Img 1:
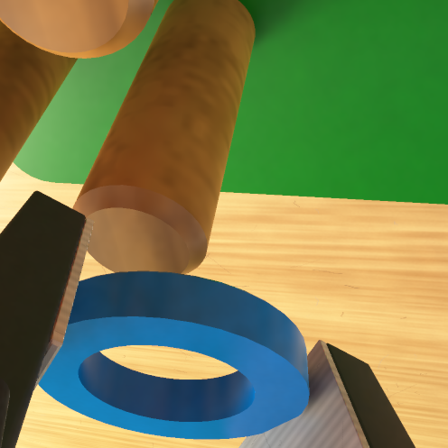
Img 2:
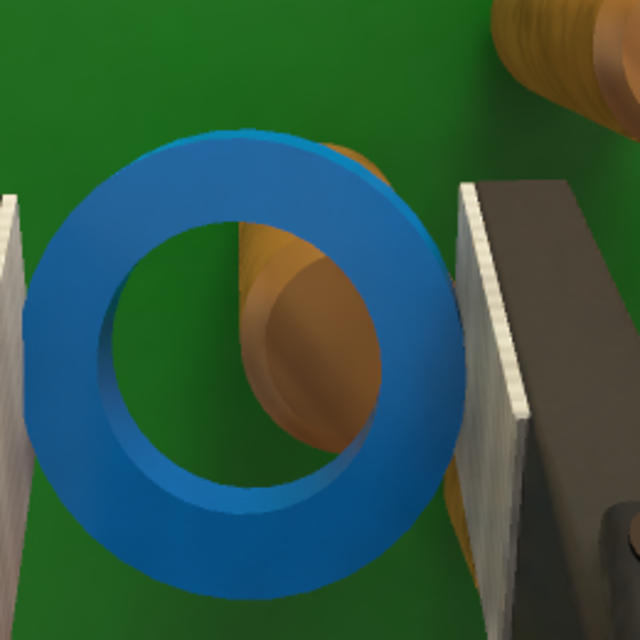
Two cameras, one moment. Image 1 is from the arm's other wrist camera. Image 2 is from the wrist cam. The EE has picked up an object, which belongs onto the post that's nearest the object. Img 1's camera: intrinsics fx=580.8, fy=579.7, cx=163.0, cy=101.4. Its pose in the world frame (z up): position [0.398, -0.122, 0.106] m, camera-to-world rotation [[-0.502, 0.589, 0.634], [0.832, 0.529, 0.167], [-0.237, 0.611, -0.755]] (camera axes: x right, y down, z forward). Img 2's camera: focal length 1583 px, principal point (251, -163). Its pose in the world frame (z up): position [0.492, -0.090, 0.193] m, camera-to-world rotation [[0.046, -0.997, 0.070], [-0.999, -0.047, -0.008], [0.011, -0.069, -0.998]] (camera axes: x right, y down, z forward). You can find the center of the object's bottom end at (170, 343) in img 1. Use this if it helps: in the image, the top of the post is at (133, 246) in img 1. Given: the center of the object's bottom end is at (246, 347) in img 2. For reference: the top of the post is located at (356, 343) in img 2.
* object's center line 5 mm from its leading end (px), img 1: (165, 383)
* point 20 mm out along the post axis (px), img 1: (82, 396)
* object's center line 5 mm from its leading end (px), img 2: (238, 365)
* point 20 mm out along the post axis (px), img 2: (378, 415)
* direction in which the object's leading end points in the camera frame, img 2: [0.12, 0.06, 0.99]
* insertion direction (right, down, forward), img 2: [-0.01, 0.07, 1.00]
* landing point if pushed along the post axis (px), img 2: (245, 320)
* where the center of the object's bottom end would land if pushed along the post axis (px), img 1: (185, 283)
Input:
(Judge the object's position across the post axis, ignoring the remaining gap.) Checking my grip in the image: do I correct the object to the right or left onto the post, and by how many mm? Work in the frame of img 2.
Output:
Right, 9.1 mm
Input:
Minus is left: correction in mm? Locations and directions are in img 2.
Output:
9.1 mm
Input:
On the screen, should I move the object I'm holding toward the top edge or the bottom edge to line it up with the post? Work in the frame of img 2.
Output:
bottom
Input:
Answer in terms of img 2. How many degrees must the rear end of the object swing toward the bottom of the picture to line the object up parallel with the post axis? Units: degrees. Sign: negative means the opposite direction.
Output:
-1
